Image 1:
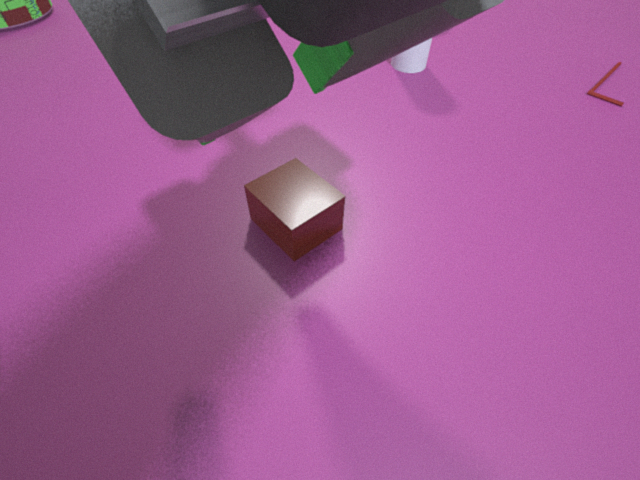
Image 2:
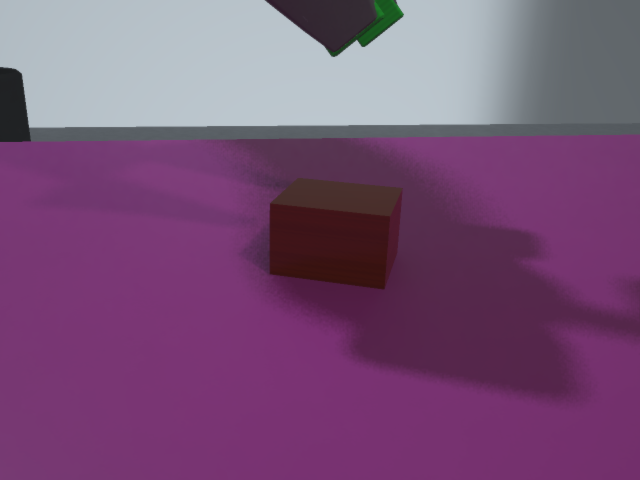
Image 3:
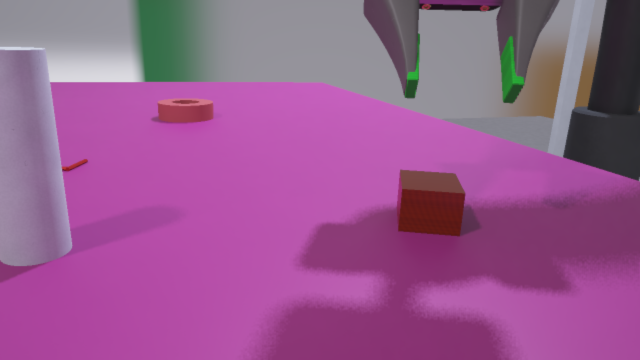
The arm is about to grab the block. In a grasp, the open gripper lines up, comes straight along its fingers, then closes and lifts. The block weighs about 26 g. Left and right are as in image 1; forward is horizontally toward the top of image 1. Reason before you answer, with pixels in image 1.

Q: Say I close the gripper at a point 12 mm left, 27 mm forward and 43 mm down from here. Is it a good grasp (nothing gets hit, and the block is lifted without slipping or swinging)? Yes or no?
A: Open fingertips: [210, 165] and [284, 128]
Their height above the table: 31 mm
Way in: clear.
Between the pads: nothing. They close 9 mm to the side of it.
Answer: No
